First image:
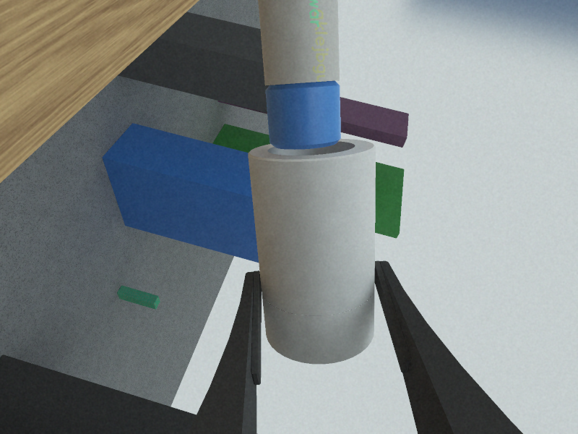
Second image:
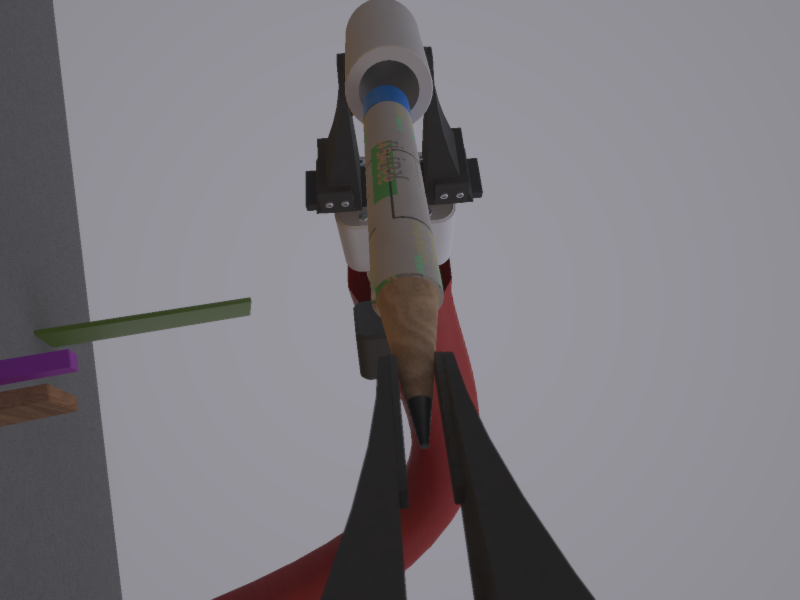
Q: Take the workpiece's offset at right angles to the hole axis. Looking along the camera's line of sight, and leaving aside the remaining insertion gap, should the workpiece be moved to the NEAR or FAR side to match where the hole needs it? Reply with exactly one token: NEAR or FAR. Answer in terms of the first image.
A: FAR

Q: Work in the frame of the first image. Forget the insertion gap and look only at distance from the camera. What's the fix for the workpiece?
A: Move it away from the camera.

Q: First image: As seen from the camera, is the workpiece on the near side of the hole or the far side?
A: near

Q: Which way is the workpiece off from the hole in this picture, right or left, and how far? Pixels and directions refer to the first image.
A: Left, 1.3 mm

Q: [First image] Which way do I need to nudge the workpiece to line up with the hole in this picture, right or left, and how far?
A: Right, 1.3 mm
